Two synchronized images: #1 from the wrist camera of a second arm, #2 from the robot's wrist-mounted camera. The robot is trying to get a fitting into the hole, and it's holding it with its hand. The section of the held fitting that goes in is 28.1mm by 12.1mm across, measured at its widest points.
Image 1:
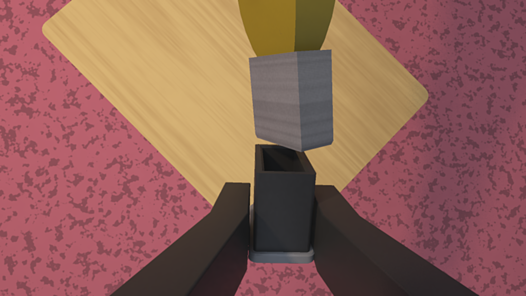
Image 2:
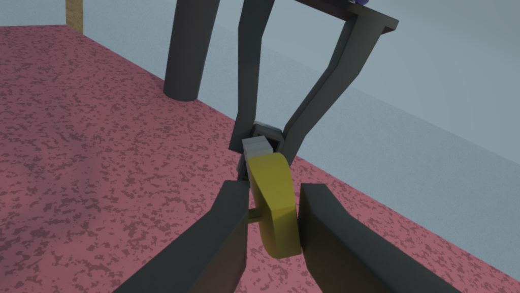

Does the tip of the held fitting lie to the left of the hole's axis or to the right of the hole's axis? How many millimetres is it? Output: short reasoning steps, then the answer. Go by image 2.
Tip at (256, 161), hole at (260, 161)
Gap along the axis ≈ 6.1 mm
Pushed straight in, it lands at (256, 158)
Its miss has a component of 4.0 px to the left
Scale that way ≈ 1.73 px/mm
Offset = 4.0 / 1.73 = 2.3 mm
So: Left, 2.3 mm
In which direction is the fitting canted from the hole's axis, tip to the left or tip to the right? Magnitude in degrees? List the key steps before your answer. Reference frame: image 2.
Tip at (256, 161)
50 mm back along its center line: (272, 198)
If it were straight, that would be at (259, 193)
The difference has a component of 13.0 px to the right
At about 2.49 px/mm, that's 13.0 / 2.49 = 5.2 mm
Its rear end leans asin(5.2 / 50) = 6° that way, so its tip points to the left
So: Left, 6°
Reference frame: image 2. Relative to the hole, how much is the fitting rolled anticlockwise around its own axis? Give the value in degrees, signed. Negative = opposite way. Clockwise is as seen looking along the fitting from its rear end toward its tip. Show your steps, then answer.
Across its tip, its midline runs from (246, 163) to (266, 159)
Matched to the hole, that would run from (246, 158) to (266, 163)
So it's rolled about 28° anticlockwise
So: 28
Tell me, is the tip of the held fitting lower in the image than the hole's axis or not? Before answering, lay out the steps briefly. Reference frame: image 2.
Tip at (256, 161), hole at (260, 161)
Gap along the axis ≈ 6.1 mm
Pushed straight in, it lands at (256, 158)
Its miss has a component of 3.5 px toward the top of the picture
Scale that way ≈ 1.68 px/mm
Offset = 3.5 / 1.68 = 2.1 mm
So: No
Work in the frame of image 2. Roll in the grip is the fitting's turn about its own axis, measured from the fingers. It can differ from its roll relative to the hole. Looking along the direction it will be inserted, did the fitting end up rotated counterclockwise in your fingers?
Yes
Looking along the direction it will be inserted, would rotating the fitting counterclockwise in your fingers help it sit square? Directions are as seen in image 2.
No
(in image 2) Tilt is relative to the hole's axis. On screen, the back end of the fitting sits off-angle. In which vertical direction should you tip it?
Up
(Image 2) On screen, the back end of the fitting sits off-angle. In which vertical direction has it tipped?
Down
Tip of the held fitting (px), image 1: (291, 140)
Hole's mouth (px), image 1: (281, 156)
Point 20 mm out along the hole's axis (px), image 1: (284, 98)
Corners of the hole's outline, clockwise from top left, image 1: (262, 145), (294, 146), (306, 171), (264, 170)
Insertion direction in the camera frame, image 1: [-0.04, 0.96, 0.26]
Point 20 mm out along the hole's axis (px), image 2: (261, 171)
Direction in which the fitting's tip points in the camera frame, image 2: [-0.14, -0.25, 0.96]
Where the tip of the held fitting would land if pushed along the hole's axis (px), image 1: (290, 158)
